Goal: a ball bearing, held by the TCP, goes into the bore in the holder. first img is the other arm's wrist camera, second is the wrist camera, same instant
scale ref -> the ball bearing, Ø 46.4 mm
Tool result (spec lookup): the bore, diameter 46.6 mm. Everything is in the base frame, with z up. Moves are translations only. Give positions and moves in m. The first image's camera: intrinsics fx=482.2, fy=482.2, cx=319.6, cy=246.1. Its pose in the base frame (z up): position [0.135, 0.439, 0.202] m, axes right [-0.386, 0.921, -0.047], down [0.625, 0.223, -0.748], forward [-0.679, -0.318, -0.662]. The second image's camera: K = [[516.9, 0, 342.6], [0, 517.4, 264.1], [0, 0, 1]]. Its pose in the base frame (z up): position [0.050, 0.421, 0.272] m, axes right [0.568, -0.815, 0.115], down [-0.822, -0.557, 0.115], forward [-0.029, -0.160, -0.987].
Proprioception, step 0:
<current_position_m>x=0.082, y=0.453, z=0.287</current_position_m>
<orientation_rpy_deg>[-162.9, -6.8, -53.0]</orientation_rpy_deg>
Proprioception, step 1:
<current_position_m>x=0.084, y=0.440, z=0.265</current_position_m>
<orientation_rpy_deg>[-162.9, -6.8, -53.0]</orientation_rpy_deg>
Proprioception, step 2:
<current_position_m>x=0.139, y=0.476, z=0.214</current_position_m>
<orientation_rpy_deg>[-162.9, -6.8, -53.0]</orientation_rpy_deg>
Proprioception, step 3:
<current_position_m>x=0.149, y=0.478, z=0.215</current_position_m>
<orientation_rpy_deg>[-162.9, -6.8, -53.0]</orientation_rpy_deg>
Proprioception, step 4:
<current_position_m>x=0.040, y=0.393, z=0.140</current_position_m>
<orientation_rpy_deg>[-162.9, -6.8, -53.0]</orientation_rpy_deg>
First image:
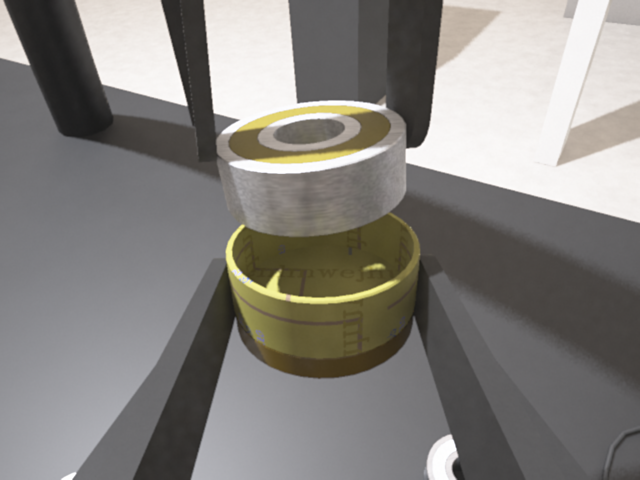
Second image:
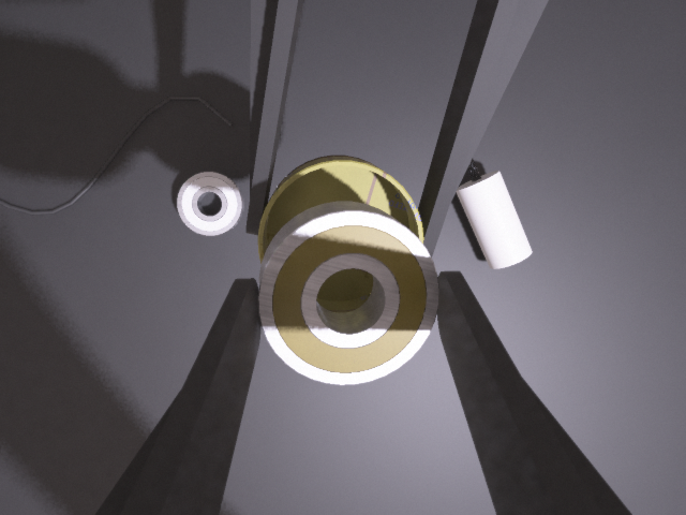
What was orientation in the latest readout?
[-162.9, -6.8, -53.0]
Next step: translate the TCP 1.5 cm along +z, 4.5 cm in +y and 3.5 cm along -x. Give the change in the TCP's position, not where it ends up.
x=-0.035, y=0.045, z=0.015
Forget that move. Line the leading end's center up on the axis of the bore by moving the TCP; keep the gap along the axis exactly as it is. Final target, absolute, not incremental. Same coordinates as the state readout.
x=0.047, y=0.398, z=0.141
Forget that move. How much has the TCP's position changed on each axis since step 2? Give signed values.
x=-0.099, y=-0.083, z=-0.074
